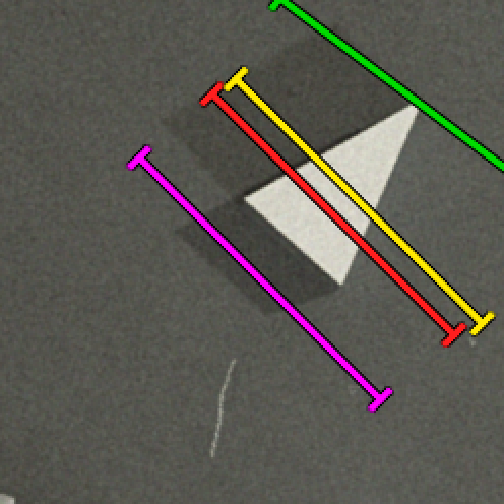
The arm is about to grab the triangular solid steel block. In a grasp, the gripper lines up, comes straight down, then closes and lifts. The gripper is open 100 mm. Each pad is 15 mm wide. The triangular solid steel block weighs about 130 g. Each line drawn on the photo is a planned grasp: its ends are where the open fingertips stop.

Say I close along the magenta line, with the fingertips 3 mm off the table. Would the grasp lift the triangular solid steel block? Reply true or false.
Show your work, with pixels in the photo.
Open fingertips: (139, 157) and (380, 399)
Way in: clear.
Between the pads: nothing. They close 3 mm to the side of it.
Answer: false
